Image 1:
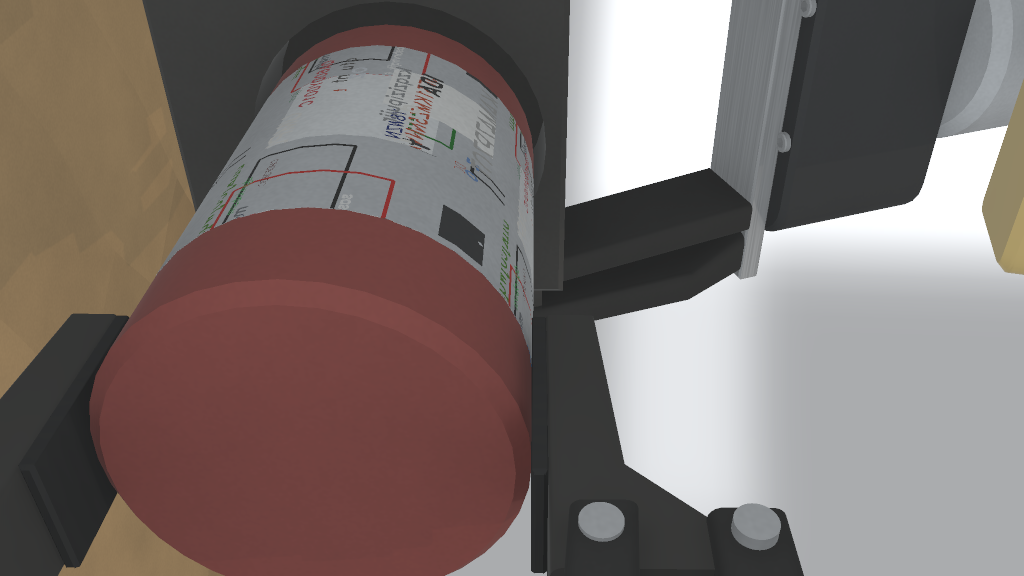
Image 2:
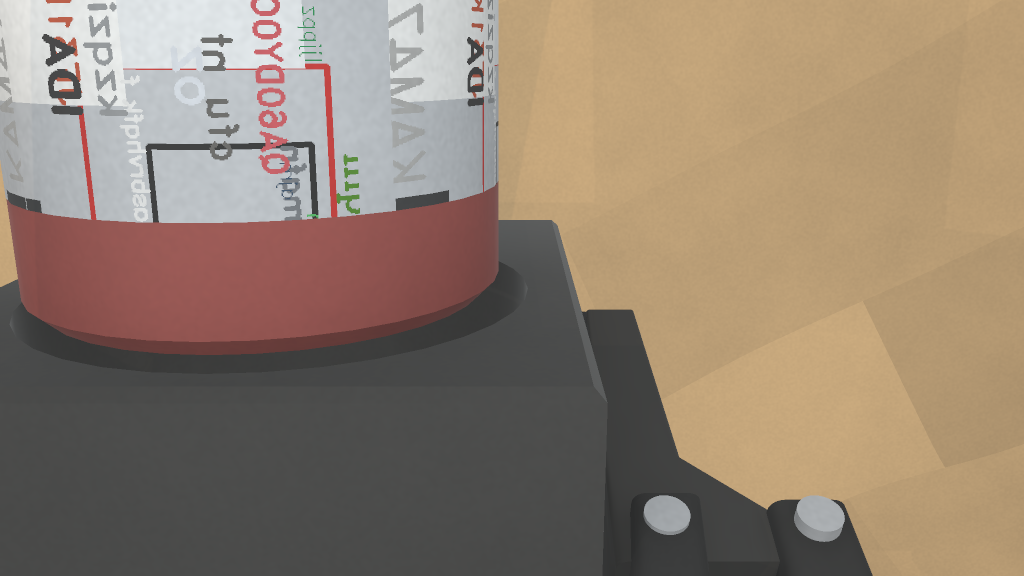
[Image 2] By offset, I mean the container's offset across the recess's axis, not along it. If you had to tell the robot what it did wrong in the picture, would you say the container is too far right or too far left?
I'd say it's too far left.
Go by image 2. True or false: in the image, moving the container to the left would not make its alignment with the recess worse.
False
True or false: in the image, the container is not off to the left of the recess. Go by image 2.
False
